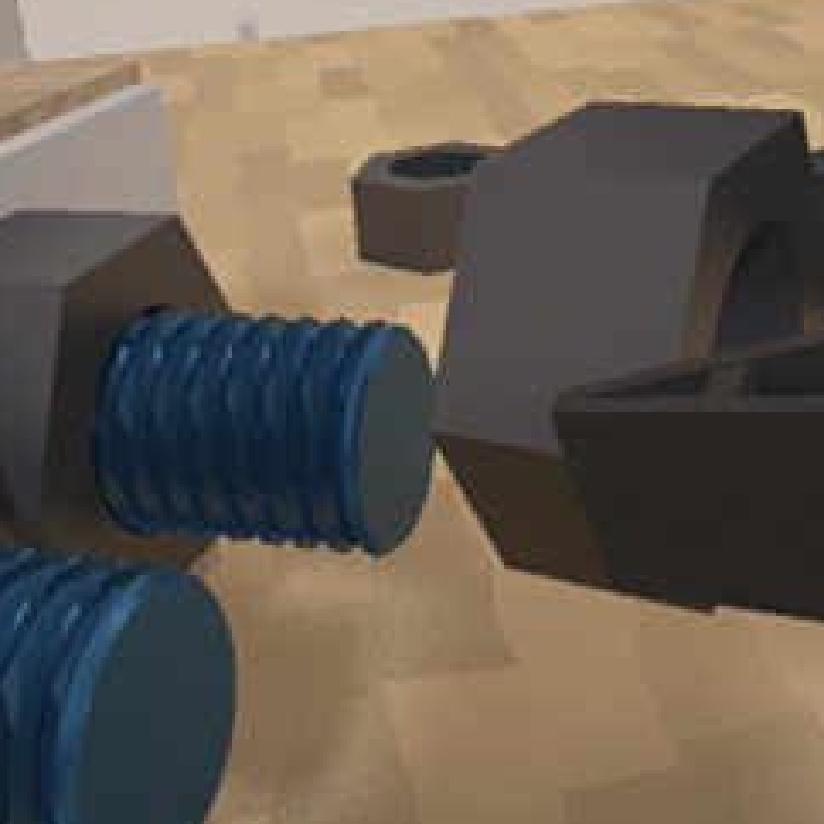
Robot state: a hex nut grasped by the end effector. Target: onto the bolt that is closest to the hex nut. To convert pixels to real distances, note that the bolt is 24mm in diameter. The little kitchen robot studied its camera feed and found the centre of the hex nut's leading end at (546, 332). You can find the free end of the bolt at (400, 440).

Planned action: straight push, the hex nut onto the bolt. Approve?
No. Tilt the hex nut's tail end 5° toward the top of the picture and 10° to the far side, pivoting on its leading end. Move the hex nut 11 mm toward the bottom of the picture and 5 mm to the far side. Then guide it straight on.
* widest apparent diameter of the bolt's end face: 218 px
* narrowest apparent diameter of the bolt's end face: 77 px
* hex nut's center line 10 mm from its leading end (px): (646, 346)
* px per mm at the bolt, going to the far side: 3.6
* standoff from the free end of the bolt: 15 mm
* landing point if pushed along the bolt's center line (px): (391, 323)
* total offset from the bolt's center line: 12 mm
